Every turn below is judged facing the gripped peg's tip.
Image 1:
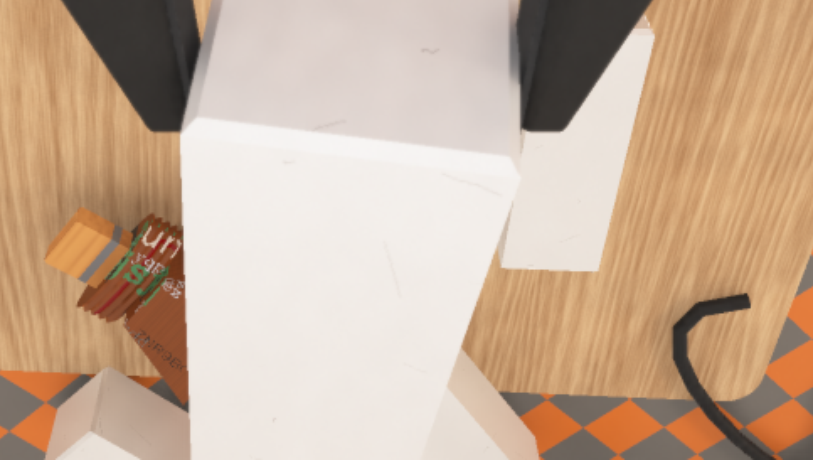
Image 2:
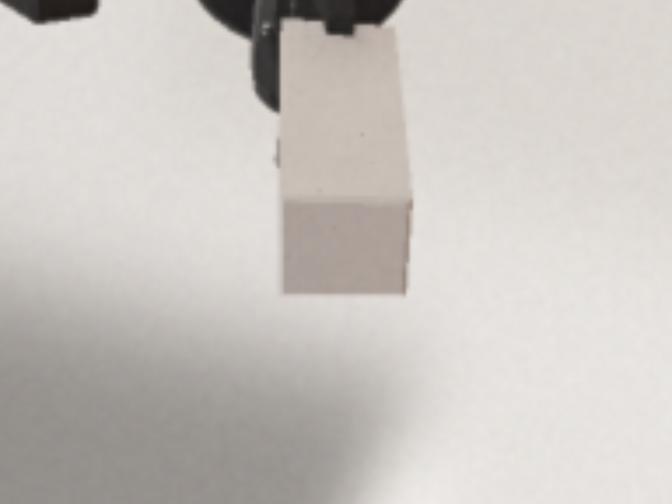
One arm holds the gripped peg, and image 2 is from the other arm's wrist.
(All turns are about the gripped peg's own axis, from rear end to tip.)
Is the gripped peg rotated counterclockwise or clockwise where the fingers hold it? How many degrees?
5° counterclockwise
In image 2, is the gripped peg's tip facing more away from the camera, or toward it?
toward
